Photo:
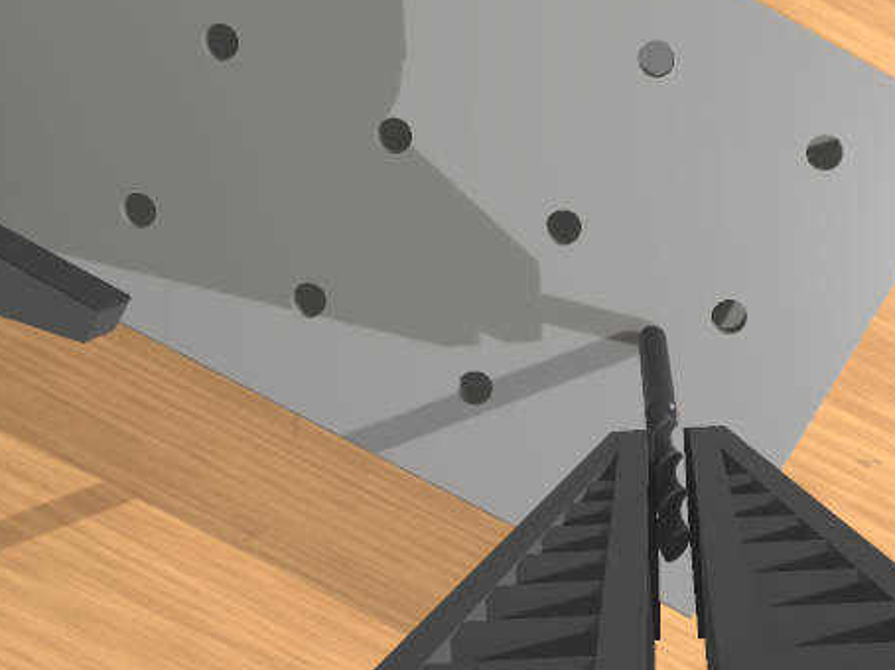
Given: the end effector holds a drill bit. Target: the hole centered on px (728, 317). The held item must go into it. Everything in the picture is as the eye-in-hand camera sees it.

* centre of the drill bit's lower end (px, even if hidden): (651, 338)
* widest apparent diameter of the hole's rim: 36 px
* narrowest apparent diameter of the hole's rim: 34 px
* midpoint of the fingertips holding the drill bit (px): (670, 473)
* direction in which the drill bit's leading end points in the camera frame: [-0.01, -0.30, 0.95]
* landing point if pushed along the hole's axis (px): (651, 336)

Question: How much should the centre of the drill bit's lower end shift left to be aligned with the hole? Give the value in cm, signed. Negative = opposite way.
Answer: -1.1

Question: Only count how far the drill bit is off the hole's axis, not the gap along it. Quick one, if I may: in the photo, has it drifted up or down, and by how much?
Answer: Down, 3 mm

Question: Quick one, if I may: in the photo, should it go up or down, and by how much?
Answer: Up, 3 mm

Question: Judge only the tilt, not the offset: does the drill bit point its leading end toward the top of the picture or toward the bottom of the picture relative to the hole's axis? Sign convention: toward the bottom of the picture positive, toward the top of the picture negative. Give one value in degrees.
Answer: -4.9

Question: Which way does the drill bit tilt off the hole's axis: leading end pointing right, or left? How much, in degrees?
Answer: 1.3° left

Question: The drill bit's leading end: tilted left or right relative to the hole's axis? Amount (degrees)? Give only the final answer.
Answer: 1.3° left
